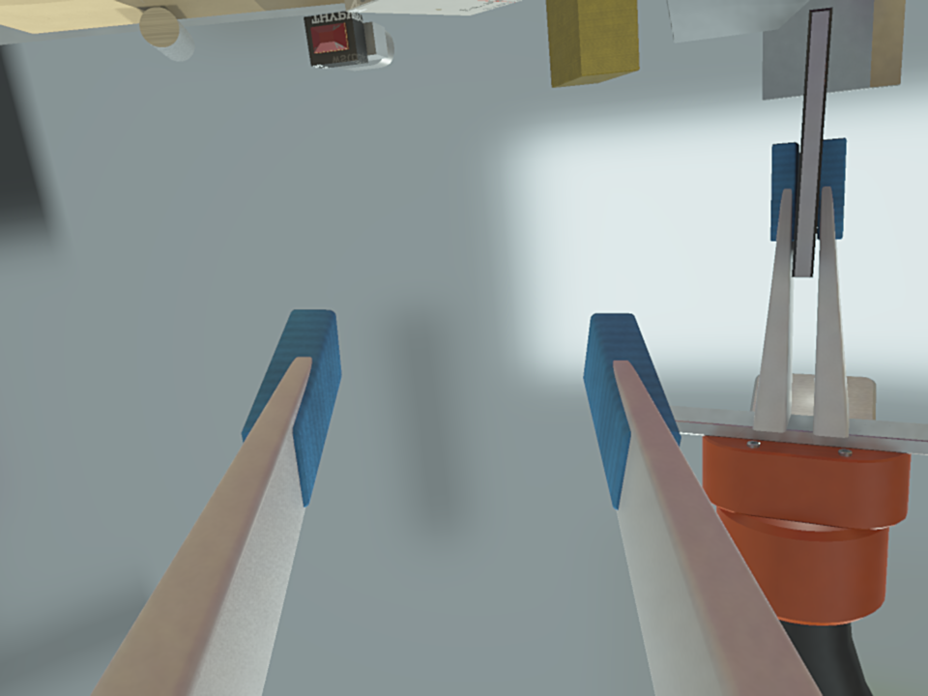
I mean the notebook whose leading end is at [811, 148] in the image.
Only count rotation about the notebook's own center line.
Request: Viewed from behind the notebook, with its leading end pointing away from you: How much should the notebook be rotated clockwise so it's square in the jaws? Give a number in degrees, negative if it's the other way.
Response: 2

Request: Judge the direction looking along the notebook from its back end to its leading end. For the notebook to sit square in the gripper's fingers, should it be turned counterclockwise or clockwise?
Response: clockwise
